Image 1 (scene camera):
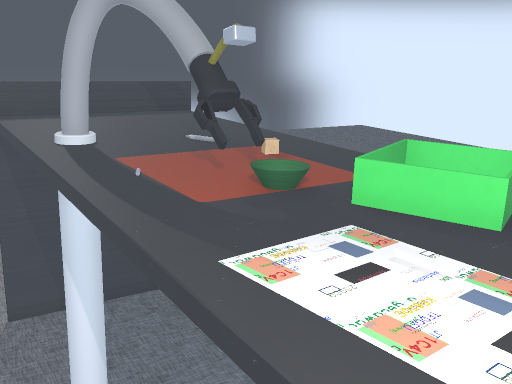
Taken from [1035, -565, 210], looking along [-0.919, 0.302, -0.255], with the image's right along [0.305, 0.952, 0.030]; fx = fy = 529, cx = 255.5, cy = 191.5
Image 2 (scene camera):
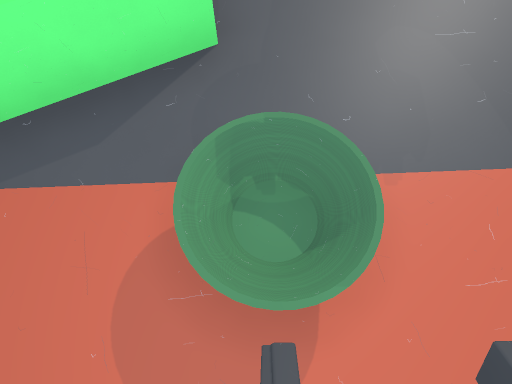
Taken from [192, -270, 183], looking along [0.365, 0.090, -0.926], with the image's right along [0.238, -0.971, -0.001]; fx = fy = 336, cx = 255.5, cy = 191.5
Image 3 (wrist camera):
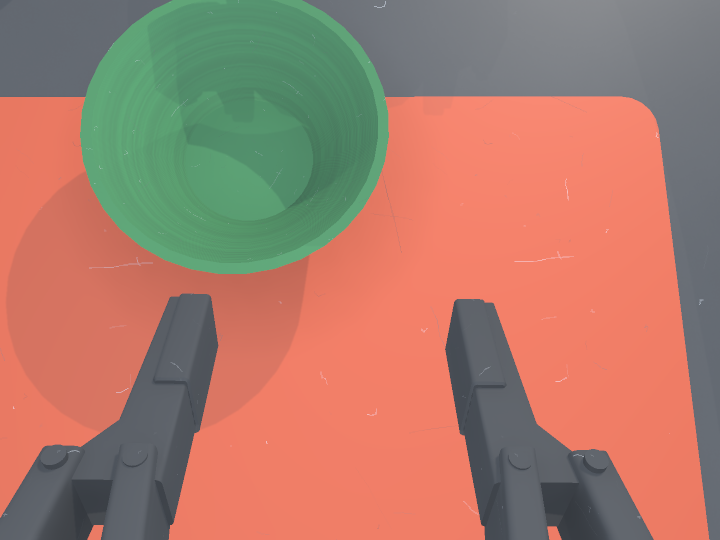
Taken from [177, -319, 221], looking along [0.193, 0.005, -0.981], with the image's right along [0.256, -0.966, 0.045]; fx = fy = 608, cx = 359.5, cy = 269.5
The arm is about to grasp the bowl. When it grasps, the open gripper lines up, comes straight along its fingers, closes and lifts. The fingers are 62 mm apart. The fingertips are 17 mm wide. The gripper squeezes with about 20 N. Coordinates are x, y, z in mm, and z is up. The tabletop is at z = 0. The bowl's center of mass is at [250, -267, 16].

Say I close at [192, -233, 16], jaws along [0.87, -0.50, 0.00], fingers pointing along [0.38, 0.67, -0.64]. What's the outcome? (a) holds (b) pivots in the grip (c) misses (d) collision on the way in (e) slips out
d
